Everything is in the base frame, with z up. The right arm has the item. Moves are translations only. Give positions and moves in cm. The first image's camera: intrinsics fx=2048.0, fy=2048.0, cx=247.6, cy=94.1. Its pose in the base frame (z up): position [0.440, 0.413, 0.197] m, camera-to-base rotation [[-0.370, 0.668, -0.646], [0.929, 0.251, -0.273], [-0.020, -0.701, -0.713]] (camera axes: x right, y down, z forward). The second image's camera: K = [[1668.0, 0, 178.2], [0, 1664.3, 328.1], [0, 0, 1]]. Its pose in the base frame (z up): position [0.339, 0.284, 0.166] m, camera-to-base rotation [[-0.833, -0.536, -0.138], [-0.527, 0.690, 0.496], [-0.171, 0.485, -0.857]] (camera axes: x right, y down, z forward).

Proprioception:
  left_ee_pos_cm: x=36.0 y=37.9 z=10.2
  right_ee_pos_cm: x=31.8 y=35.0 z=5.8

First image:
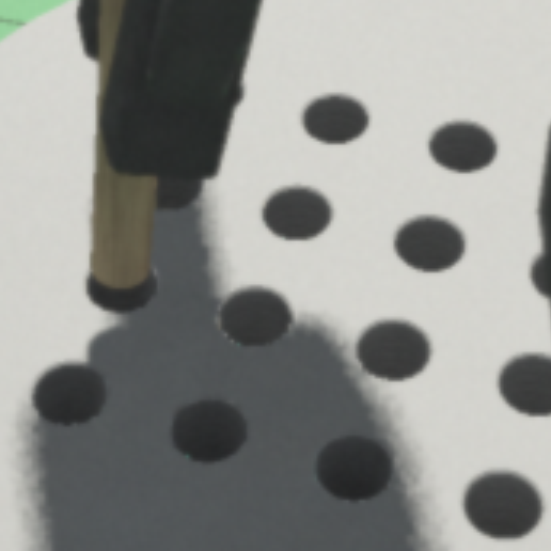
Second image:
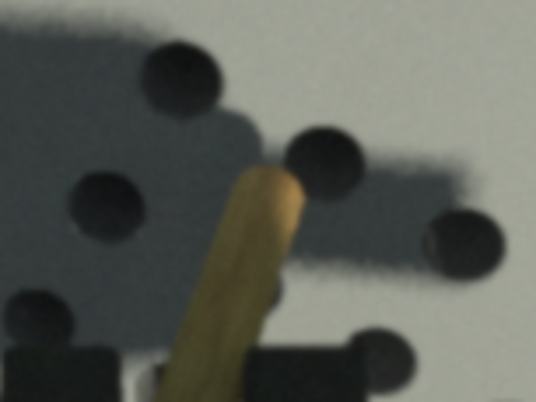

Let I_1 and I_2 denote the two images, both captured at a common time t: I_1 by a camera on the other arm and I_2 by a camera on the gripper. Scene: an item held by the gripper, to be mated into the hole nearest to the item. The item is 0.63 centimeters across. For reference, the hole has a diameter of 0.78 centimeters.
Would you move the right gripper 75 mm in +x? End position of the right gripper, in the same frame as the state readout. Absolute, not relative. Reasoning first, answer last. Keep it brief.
Now at x=31.8 y=35.0 z=5.8
Move by x=7.5 y=0.0 z=0.0
x: 31.8 + 7.5 = 39.3
y: 35.0 + 0.0 = 35.0
z: 5.8 + 0.0 = 5.8
Final answer: x=39.3 y=35.0 z=5.8
